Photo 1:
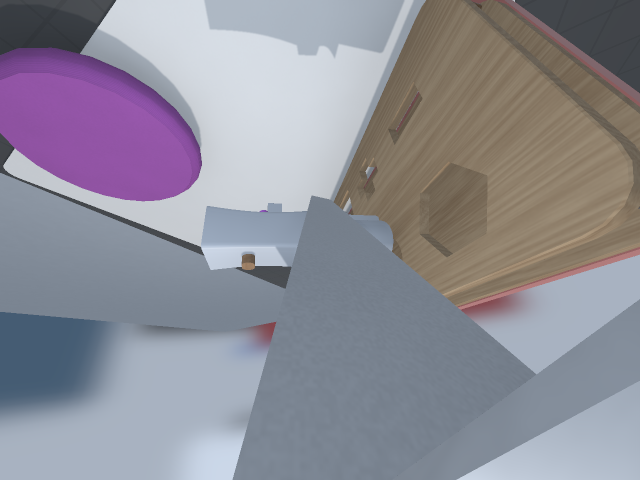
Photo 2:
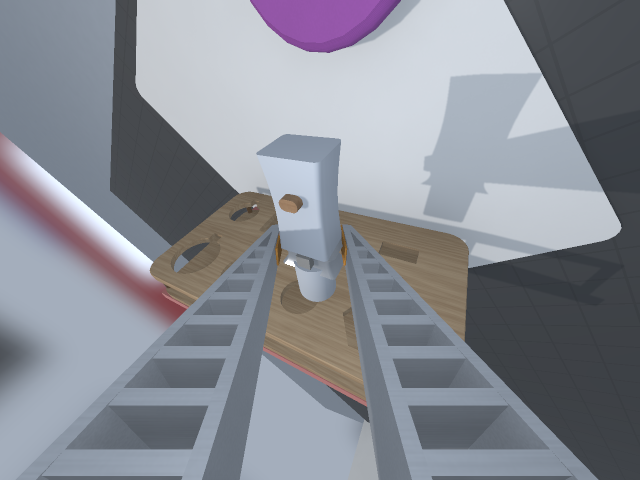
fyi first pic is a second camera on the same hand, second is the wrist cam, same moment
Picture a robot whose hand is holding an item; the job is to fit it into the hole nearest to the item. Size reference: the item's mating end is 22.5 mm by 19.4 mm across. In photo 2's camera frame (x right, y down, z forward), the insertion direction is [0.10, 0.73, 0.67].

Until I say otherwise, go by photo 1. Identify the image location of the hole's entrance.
(389, 259)
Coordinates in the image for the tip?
(382, 241)
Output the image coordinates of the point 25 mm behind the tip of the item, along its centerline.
(331, 240)
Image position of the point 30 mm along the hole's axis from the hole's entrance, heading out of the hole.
(332, 260)
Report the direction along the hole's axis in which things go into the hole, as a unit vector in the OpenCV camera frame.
[0.97, 0.01, 0.23]
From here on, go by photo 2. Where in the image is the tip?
(317, 286)
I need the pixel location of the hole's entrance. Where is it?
(299, 295)
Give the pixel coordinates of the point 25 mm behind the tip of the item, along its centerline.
(313, 254)
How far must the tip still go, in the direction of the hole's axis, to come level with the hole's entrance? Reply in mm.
7 mm
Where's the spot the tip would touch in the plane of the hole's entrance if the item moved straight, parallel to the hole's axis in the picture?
(319, 294)
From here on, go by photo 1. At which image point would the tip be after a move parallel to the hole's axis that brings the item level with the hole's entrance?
(395, 241)
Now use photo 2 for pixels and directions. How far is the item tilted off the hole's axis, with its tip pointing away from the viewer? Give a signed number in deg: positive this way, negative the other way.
0
